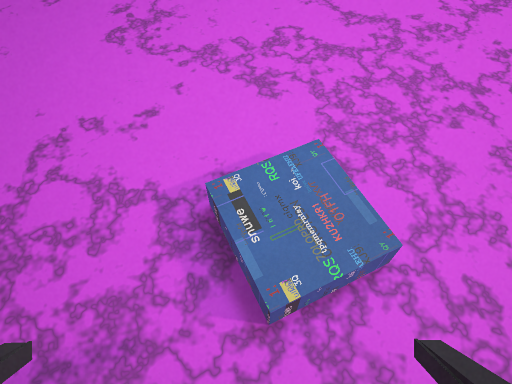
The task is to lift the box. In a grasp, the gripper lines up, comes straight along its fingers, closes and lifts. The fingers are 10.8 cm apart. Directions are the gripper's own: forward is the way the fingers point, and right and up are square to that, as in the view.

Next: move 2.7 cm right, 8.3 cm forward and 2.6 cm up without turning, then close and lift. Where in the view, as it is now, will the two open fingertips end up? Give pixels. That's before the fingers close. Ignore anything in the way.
(185, 225) and (394, 223)

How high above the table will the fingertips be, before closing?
1.3 cm

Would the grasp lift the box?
Yes.
